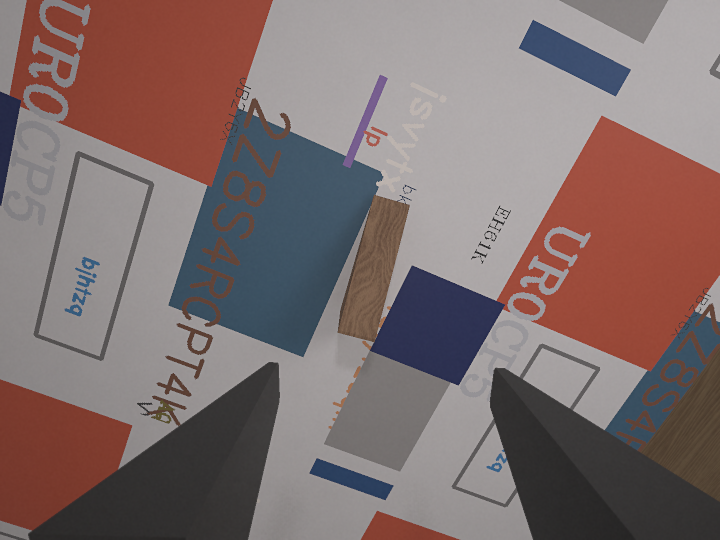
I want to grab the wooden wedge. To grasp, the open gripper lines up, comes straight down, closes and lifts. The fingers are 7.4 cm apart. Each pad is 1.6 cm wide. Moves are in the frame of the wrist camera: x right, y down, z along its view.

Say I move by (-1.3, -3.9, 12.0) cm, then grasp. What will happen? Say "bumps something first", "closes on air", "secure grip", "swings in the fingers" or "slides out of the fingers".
secure grip

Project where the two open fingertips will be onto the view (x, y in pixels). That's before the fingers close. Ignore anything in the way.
(293, 269) and (414, 272)

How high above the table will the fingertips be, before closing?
1.1 cm
